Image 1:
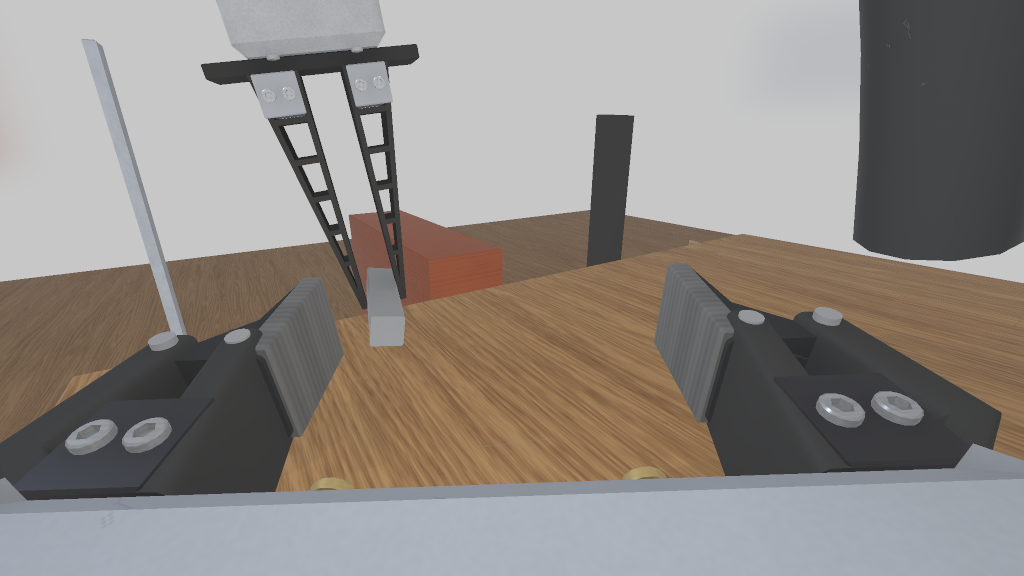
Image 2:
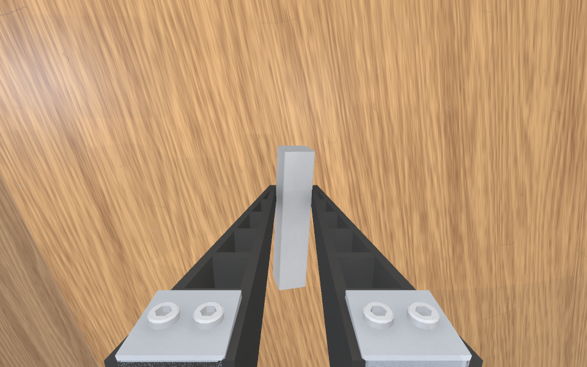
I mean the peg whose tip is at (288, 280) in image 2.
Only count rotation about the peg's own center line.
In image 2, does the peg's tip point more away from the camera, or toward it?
Away

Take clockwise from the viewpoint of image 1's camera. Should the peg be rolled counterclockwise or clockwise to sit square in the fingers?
Counterclockwise

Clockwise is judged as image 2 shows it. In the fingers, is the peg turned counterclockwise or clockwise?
Counterclockwise

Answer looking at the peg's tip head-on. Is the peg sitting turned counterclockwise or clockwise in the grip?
Clockwise

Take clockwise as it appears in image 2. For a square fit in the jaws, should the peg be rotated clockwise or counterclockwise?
Clockwise
